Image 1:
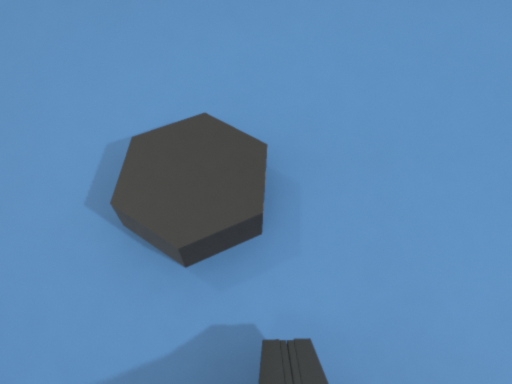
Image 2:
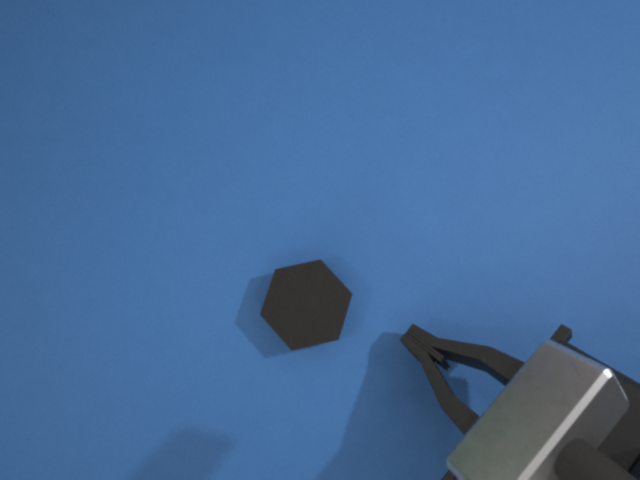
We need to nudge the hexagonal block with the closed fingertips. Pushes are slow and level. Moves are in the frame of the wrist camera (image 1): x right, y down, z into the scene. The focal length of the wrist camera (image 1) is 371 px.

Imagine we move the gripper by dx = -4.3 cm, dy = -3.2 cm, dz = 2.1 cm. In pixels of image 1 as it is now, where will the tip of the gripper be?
(156, 242)

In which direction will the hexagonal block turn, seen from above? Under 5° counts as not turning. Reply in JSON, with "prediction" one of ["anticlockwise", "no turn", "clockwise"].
{"prediction": "clockwise"}
